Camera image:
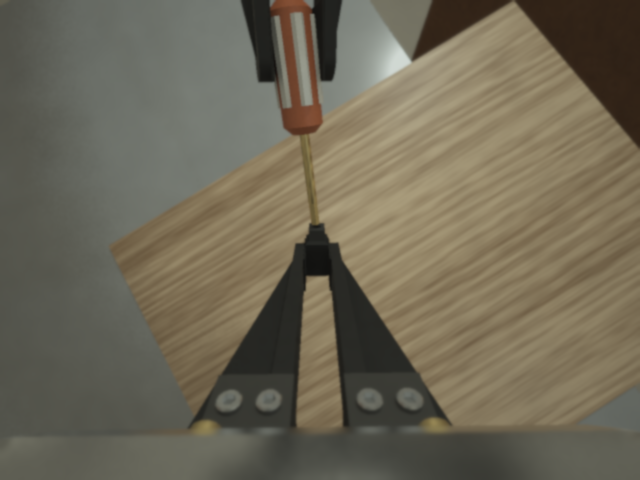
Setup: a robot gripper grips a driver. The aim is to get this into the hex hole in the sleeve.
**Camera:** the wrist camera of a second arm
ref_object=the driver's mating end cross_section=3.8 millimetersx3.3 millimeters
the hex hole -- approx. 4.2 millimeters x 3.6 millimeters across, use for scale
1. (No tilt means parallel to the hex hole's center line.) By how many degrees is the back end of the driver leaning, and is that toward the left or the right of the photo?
6°, toward the left.
